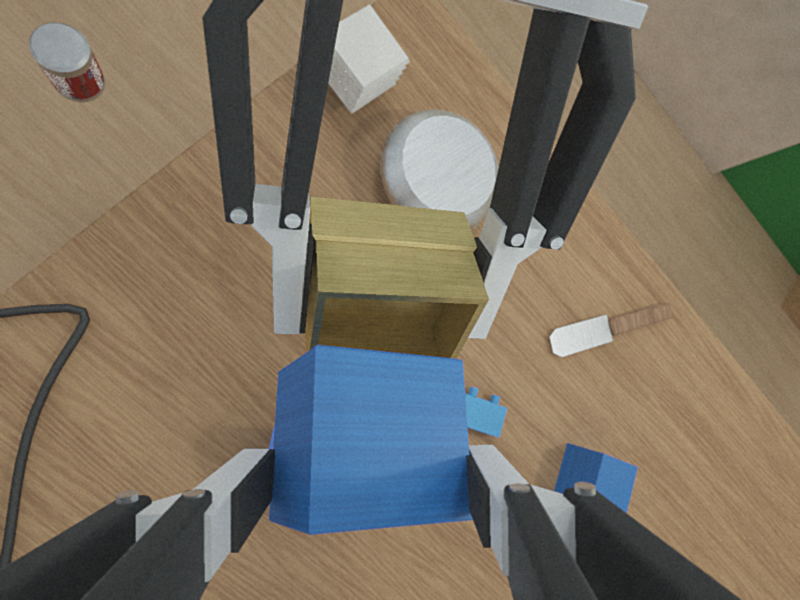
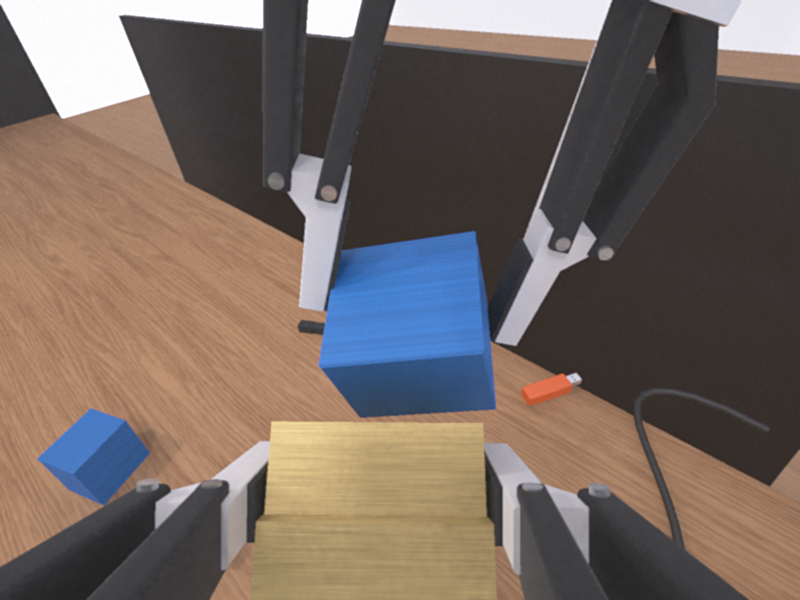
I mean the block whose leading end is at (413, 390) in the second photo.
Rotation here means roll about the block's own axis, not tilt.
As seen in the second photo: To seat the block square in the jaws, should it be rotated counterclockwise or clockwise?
Clockwise
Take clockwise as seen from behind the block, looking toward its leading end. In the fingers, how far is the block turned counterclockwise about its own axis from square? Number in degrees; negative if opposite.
-28
